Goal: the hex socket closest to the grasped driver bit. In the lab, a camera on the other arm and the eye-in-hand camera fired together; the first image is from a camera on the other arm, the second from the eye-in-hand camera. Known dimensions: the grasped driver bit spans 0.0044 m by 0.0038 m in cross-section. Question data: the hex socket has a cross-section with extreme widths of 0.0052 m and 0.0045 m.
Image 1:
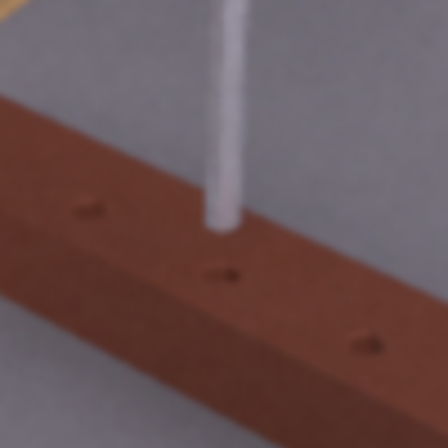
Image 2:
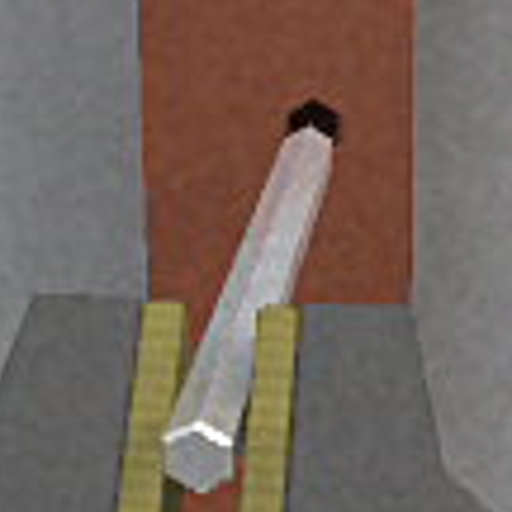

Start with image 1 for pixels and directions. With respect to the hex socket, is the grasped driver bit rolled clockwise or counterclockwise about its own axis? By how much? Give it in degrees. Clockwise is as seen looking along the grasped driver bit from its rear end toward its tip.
Clockwise, 1.1°
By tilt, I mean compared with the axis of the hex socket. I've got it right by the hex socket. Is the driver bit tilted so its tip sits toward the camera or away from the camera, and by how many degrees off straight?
Tip toward the camera, 1.9°
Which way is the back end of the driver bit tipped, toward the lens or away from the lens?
Away from the lens
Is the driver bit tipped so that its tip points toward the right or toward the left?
Its tip points toward the left.
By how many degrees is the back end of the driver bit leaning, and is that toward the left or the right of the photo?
1.7°, toward the right.
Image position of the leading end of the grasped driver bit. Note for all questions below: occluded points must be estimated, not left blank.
(222, 224)
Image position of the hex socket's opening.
(220, 272)
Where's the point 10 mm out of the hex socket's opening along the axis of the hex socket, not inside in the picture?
(220, 200)
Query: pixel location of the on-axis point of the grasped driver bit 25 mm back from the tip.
(229, 34)
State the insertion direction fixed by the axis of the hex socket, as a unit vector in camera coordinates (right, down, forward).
[0.04, 0.88, 0.48]
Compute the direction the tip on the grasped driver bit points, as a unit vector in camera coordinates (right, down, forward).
[0.00, 0.89, 0.45]
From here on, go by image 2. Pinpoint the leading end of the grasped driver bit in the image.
(309, 151)
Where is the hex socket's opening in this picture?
(313, 130)
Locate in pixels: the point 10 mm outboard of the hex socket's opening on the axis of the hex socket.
(303, 170)
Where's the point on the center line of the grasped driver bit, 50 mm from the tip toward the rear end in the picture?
(199, 452)
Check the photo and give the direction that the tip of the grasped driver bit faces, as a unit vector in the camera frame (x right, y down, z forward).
[0.10, -0.31, 0.95]
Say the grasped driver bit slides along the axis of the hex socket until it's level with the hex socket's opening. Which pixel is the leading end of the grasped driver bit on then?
(315, 124)
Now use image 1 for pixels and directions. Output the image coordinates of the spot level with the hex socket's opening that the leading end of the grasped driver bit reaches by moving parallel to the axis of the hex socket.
(222, 274)
